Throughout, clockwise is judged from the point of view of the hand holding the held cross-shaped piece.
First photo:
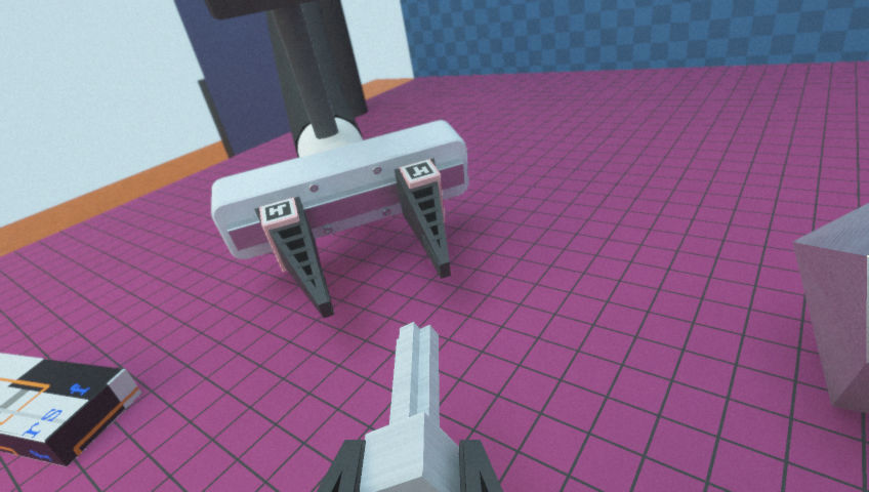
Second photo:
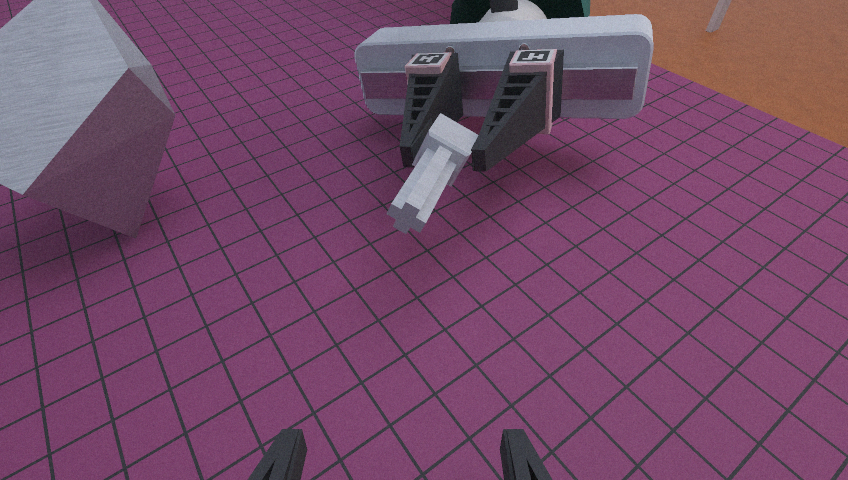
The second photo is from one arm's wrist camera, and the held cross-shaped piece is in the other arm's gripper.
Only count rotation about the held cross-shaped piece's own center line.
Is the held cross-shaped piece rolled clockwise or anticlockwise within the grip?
anticlockwise
